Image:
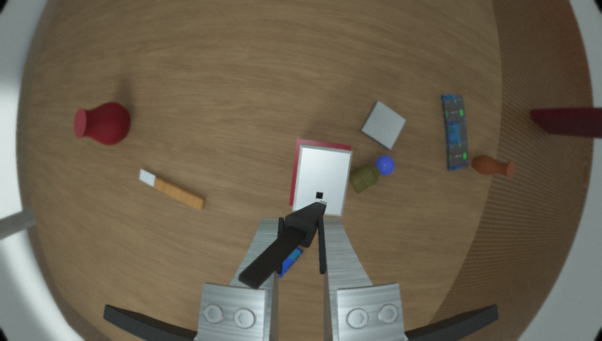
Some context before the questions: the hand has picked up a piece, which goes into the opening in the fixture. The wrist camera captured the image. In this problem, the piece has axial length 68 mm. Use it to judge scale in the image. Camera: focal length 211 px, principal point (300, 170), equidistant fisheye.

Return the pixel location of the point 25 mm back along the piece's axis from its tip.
(307, 221)

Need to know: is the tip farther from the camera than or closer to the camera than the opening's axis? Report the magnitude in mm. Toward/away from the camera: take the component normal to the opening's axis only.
1.0 mm closer

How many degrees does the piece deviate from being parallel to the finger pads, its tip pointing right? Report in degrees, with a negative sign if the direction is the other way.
+19

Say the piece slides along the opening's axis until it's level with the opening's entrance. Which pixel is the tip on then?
(319, 193)

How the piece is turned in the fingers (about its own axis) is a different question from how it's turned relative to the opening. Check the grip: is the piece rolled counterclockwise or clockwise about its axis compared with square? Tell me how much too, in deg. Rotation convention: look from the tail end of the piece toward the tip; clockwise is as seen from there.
Hard to tell from this view: somewhere between 21° clockwise and 19° counterclockwise. I'd look again from closer, or from another side.

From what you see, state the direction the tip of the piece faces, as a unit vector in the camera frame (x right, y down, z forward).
[0.33, -0.11, 0.94]

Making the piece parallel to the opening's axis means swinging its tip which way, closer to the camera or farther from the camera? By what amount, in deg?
7° closer

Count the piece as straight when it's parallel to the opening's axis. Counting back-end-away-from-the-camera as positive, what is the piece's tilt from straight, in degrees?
-7 degrees

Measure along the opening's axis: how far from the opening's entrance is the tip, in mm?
21.2 mm

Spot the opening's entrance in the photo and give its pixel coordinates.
(319, 195)

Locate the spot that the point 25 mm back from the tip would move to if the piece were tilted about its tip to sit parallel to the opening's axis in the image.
(328, 224)

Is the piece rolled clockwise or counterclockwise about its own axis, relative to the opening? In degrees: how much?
Hard to tell from this view: somewhere between 37° clockwise and 4° counterclockwise. I'd look again from closer, or from another side.

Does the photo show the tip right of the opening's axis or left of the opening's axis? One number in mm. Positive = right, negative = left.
+0.5

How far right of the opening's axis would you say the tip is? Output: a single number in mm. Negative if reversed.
+0.5

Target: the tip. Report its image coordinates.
(322, 204)
